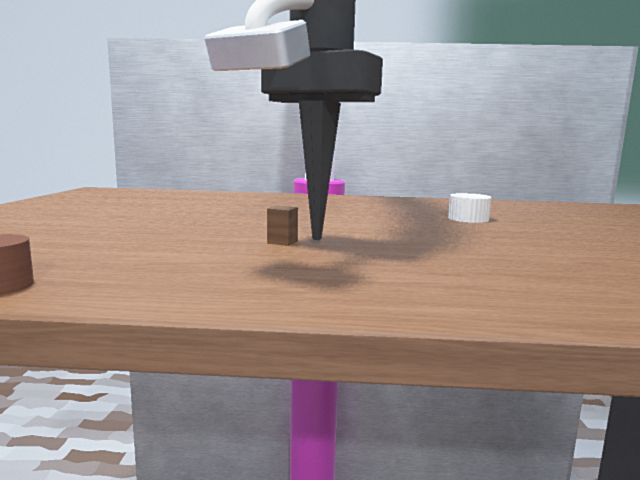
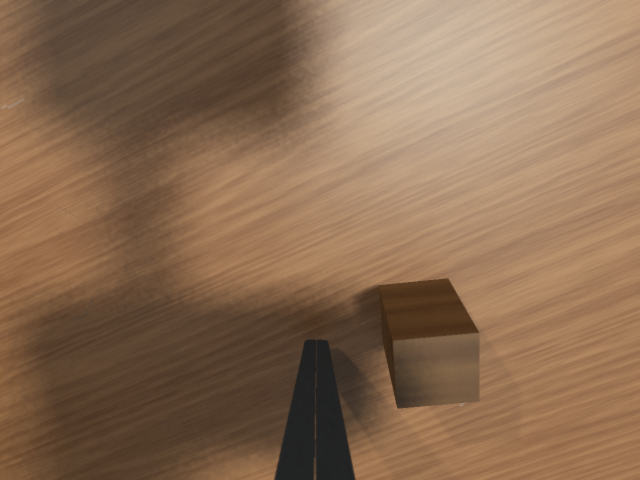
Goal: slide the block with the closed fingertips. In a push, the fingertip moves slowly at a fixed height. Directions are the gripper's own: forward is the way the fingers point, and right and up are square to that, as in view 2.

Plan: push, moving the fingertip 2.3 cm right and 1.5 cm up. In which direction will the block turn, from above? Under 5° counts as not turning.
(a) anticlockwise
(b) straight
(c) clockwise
c

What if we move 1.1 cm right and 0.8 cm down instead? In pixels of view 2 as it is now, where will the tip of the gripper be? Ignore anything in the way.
(349, 367)

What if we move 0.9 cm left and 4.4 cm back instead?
(276, 448)

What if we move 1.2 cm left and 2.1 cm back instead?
(272, 385)
